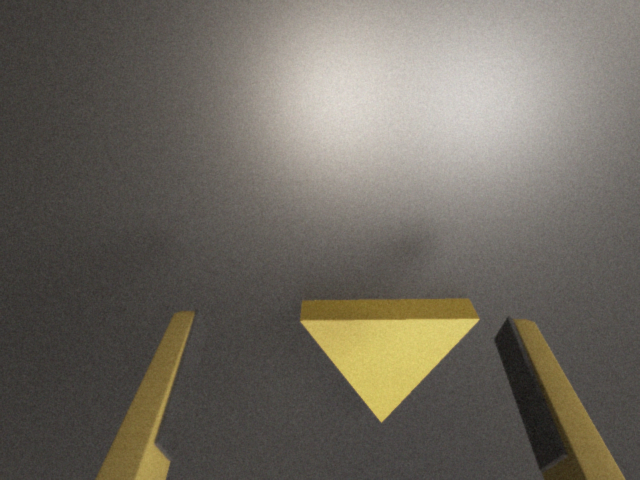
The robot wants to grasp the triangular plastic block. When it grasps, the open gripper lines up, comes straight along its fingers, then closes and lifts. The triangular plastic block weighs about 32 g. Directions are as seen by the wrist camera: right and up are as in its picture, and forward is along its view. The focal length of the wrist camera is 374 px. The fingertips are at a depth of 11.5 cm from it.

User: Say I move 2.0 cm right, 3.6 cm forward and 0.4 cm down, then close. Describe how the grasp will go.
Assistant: The fingers miss it, and close on air.

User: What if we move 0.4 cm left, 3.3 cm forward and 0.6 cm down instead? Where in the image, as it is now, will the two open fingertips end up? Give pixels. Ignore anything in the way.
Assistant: (219, 318) and (449, 324)

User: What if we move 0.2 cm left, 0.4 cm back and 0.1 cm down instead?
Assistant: (194, 326) and (500, 334)

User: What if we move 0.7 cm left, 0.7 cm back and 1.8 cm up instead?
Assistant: (174, 263) and (489, 270)

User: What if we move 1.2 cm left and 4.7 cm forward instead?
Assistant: (210, 297) and (420, 302)

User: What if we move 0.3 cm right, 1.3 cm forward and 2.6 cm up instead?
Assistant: (223, 236) and (489, 242)
